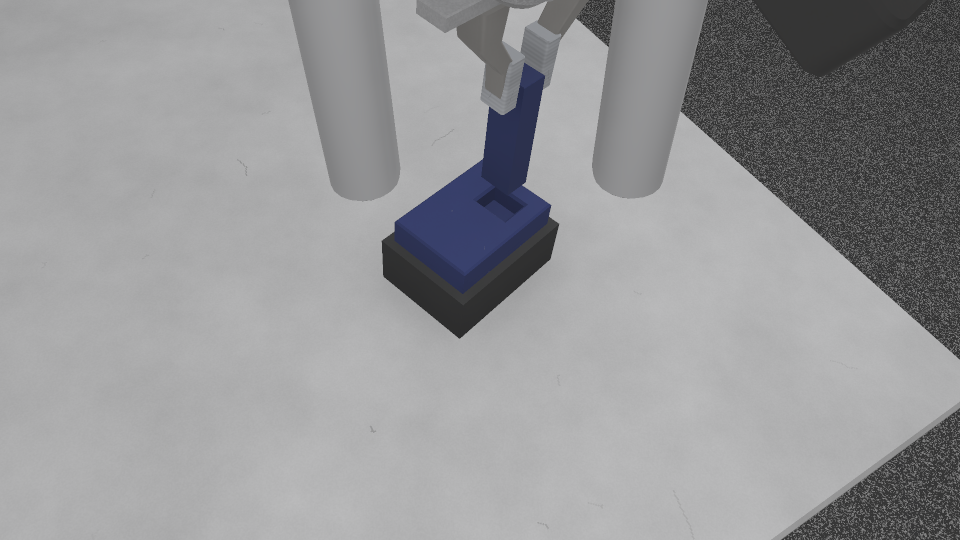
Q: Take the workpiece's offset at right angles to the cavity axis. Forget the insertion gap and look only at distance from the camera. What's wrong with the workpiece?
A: Too far from the camera.
